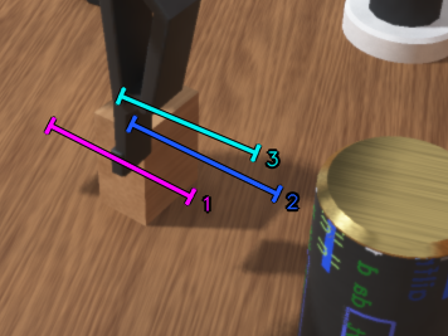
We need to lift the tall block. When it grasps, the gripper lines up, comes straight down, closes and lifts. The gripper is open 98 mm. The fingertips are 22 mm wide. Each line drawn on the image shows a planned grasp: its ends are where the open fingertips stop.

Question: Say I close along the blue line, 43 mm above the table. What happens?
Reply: A finger hits the tall block on the way in.
